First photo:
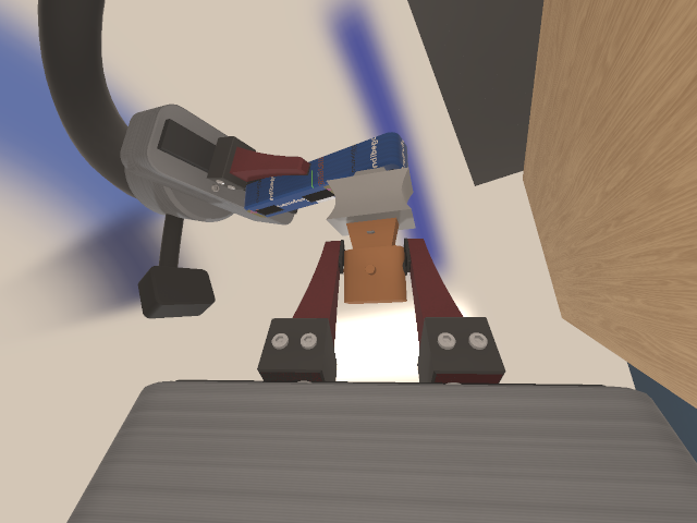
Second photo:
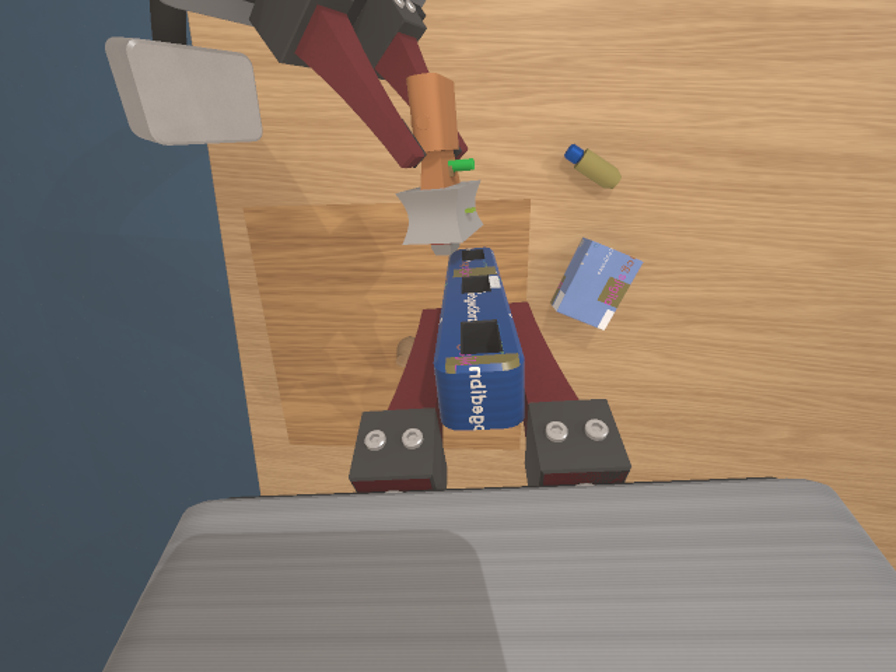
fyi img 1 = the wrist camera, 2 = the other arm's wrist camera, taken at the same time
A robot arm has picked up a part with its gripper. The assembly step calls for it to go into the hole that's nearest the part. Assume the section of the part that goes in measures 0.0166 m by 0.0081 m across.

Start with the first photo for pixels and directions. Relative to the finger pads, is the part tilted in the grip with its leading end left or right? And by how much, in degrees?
0°
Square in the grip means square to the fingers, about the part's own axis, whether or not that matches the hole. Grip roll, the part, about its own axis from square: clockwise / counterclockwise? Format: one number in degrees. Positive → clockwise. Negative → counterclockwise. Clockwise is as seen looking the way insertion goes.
-11
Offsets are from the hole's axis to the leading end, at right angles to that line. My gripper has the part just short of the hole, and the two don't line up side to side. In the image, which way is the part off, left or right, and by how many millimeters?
Left, 4.6 mm
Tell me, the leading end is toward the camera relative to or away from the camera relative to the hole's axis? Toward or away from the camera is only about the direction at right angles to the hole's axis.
Toward
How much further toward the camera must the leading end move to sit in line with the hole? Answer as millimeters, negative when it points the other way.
-9.5
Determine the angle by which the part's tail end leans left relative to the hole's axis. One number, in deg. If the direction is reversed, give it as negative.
0
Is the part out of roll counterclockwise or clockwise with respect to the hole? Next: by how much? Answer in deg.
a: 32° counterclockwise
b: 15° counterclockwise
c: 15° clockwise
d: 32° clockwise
c
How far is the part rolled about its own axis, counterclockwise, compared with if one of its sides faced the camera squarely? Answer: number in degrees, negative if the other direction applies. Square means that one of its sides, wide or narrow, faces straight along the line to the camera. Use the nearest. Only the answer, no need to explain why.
11
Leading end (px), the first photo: [371, 172]
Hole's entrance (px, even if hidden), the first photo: [380, 177]
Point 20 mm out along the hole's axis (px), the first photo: [382, 215]
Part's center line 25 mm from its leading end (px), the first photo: [372, 222]
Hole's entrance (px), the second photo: [473, 254]
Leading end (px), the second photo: [447, 251]
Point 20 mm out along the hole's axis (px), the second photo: [469, 205]
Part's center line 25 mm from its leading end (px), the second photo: [441, 188]
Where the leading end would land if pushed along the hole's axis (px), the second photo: [448, 256]
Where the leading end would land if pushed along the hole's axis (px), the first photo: [371, 168]
